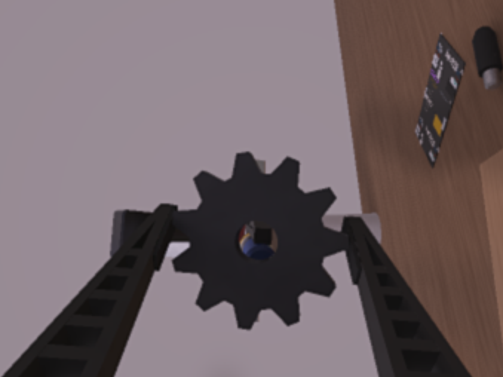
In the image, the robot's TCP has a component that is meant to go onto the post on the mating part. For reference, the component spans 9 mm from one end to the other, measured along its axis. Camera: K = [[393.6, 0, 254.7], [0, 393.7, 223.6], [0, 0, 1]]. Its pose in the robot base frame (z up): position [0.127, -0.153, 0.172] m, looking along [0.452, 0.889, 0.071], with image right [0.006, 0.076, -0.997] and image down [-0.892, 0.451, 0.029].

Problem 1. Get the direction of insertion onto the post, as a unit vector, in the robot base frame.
[0.47, 0.88, 0.10]
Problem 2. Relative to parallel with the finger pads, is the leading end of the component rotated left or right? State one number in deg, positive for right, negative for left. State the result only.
7
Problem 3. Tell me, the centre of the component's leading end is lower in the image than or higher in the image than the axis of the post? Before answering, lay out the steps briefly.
Leading end at [259, 239], post at [261, 263]
Gap along the axis ≈ 6.5 mm
Pushed straight on, it lands at [258, 238]
Its miss has a component of 24.8 px toward the top of the picture
Scale that way ≈ 2.67 px/mm
Offset = 24.8 / 2.67 = 9.3 mm
Final answer: Higher
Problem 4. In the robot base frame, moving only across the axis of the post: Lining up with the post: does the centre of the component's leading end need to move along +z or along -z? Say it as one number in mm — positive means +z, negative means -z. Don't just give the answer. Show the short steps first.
Move right ≈ 1.0 mm, along [0.02, 0.10, -0.99]
Move toward the bottom of the picture ≈ 9.3 mm, along [-0.88, 0.47, 0.03]
z: 1.0 × -0.99 + 9.3 × 0.03 = -0.7 mm
Final answer: -0.7
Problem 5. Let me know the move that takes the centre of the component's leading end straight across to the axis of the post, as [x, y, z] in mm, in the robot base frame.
[-8.2, 4.5, -0.7]
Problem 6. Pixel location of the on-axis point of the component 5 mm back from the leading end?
[257, 241]
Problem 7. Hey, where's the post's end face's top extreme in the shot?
[261, 250]
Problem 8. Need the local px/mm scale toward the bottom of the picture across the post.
2.7
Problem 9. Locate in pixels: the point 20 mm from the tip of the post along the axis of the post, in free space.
[264, 270]
